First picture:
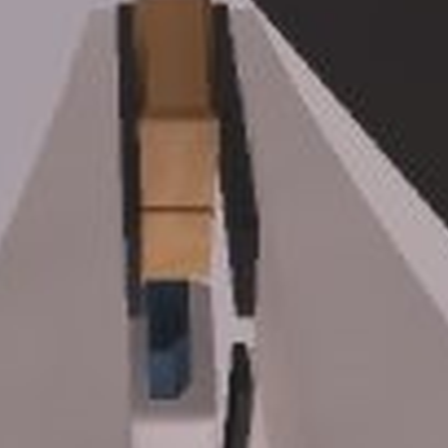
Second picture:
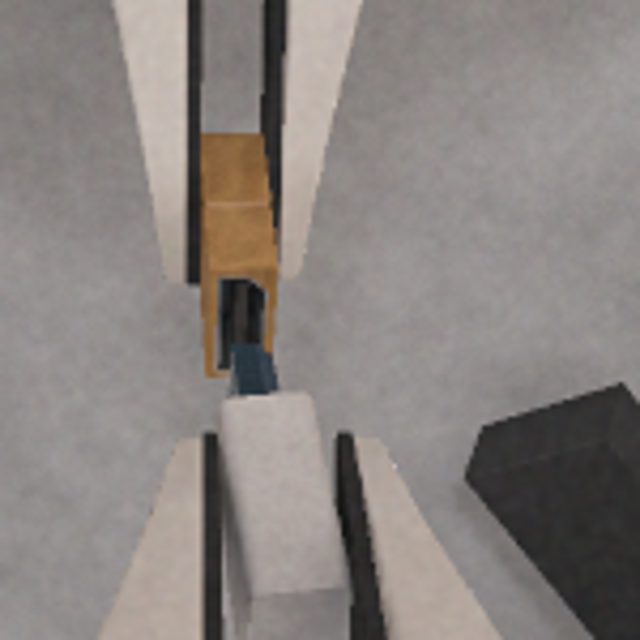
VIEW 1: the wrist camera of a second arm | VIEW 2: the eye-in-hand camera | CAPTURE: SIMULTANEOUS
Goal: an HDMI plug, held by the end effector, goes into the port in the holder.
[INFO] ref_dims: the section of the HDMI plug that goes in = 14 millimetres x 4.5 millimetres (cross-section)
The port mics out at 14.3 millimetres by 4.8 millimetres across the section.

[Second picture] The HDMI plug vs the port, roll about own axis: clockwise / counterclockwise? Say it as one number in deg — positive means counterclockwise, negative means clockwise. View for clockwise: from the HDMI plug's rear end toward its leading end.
1.1
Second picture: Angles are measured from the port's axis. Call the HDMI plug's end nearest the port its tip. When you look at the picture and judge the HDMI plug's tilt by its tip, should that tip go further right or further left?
The tip should go further right.
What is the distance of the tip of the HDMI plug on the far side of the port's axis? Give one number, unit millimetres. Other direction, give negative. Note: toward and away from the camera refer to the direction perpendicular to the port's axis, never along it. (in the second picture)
-2.1
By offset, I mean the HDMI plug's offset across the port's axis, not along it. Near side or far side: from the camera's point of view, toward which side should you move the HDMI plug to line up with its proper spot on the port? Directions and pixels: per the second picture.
Far side
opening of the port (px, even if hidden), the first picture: (168, 212)
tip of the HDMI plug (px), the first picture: (166, 296)
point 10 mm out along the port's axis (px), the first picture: (166, 273)
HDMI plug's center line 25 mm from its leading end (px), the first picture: (175, 430)
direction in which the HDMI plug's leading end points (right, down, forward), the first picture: [-0.08, -0.75, -0.66]
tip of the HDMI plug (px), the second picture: (249, 386)
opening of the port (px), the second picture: (241, 324)
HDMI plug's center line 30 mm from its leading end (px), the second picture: (293, 619)
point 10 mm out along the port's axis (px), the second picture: (247, 390)
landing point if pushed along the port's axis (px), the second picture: (242, 311)
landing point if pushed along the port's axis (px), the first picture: (169, 228)
